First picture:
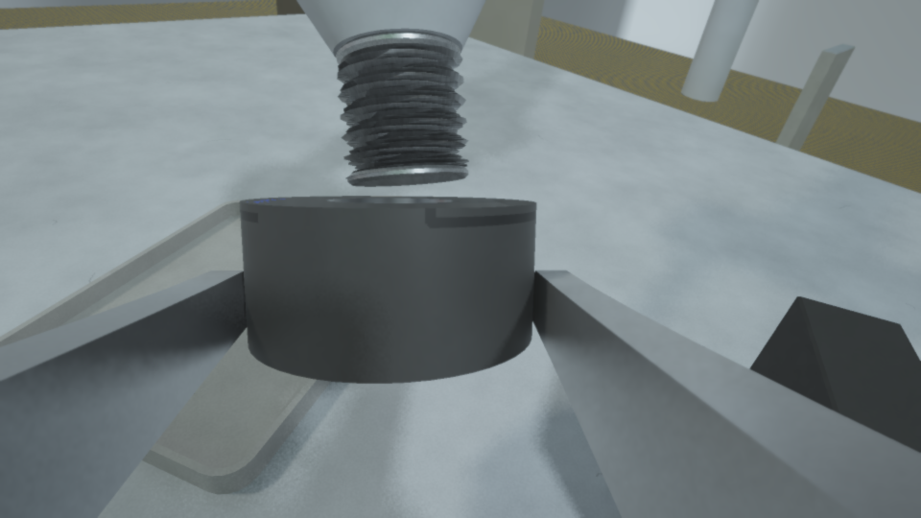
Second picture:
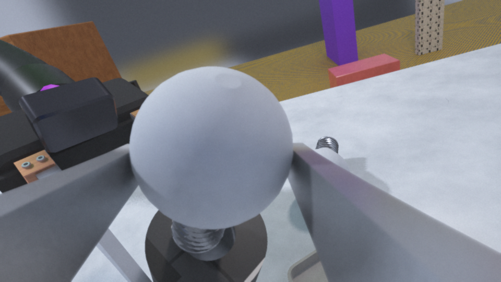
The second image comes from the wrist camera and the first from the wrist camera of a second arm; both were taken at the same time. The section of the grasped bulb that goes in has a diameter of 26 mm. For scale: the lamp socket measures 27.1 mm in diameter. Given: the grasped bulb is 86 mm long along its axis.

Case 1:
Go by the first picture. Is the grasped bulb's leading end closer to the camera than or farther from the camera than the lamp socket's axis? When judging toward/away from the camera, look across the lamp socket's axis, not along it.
Closer
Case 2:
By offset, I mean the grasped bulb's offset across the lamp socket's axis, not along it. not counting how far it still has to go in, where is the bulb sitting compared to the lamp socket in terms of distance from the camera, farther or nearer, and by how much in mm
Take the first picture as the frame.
nearer, 4 mm
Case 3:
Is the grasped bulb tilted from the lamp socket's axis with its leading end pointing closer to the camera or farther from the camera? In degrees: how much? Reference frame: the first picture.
Closer, 4 degrees
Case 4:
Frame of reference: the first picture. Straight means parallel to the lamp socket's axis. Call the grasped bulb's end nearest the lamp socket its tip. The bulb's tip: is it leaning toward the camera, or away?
toward
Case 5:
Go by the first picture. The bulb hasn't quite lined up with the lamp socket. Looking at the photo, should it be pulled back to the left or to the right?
It should be pulled back to the left.
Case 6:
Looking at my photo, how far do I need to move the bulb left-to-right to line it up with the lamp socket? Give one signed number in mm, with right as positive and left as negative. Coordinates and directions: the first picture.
-4 mm
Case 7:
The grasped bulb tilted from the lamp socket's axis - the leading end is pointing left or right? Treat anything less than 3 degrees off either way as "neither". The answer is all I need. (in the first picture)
Right
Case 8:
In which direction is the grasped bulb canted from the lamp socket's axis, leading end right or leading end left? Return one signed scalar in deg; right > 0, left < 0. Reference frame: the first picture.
4
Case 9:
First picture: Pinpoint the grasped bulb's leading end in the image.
(409, 181)
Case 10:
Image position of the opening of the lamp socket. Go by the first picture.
(391, 200)
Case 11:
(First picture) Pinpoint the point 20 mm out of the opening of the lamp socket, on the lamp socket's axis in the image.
(390, 104)
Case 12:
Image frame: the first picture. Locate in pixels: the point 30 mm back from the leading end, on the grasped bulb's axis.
(397, 32)
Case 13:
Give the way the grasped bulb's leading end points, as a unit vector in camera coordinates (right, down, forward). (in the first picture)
[0.07, 0.99, 0.09]
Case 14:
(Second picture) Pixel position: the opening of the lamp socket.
(209, 234)
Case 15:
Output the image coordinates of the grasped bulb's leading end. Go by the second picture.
(197, 229)
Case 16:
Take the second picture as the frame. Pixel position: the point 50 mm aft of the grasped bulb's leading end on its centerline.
(211, 163)
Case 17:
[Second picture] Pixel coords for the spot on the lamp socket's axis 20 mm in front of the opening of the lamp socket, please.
(210, 212)
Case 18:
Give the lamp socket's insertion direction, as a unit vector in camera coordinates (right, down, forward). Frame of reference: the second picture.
[-0.13, 0.72, 0.68]
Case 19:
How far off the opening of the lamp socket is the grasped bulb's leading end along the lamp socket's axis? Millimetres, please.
4 mm
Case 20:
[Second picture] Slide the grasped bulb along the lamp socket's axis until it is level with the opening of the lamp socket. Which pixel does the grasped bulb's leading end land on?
(197, 233)
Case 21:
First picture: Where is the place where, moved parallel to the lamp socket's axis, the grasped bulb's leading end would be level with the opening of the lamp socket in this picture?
(409, 201)
